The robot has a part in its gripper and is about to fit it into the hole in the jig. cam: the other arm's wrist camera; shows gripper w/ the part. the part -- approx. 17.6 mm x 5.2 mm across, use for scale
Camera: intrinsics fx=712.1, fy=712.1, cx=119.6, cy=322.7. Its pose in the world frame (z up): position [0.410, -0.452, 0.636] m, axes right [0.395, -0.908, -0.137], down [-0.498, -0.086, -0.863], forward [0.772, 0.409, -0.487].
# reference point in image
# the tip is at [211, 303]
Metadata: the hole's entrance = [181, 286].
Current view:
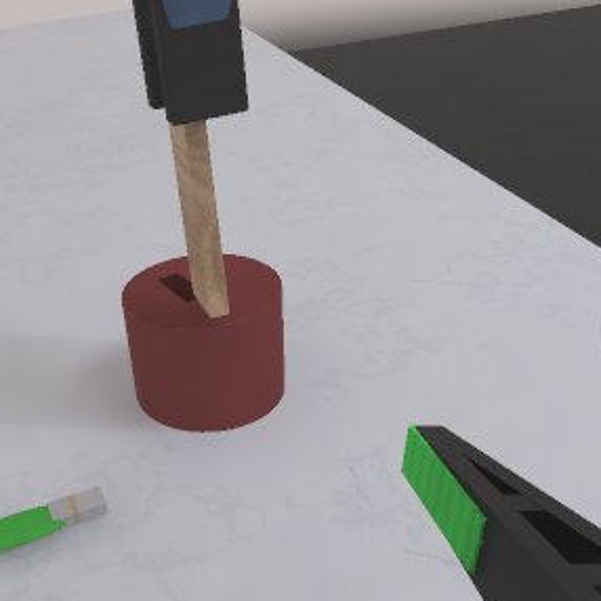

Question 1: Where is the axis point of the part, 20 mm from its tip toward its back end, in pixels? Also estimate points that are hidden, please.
[201, 234]
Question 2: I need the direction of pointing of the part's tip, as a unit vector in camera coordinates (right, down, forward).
[0.18, 0.89, 0.42]
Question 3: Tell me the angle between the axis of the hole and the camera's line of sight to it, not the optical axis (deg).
63
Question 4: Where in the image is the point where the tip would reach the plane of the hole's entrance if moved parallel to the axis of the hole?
[212, 321]
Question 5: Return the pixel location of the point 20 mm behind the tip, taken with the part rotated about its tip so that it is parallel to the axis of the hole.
[205, 236]
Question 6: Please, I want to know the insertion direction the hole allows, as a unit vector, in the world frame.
[0.00, 0.00, -1.00]
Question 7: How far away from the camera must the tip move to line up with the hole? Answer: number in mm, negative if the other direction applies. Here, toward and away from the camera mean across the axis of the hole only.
23.0
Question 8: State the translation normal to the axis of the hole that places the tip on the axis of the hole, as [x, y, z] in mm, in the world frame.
[18.7, 15.6, 0.0]
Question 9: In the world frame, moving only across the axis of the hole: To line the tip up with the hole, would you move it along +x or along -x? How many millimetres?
18.7 mm +x
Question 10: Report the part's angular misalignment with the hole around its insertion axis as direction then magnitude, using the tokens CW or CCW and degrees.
CW 15
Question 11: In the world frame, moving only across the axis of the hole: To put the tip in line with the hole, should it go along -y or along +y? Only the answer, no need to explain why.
+y
